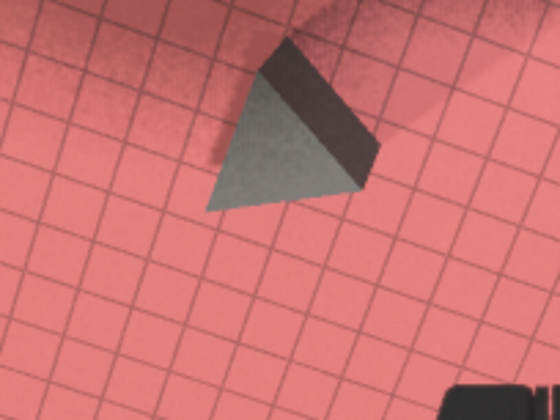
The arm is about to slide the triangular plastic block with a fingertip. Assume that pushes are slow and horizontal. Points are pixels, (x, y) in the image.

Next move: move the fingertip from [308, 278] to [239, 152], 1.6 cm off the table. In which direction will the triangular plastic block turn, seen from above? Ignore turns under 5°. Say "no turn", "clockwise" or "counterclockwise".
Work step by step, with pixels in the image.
In the image, it goes mostly up.
The center of mass is at [289, 136].
The push's line passes left of the center of mass.
Pushing up, left of the center of mass, turns it clockwise.
Answer: clockwise
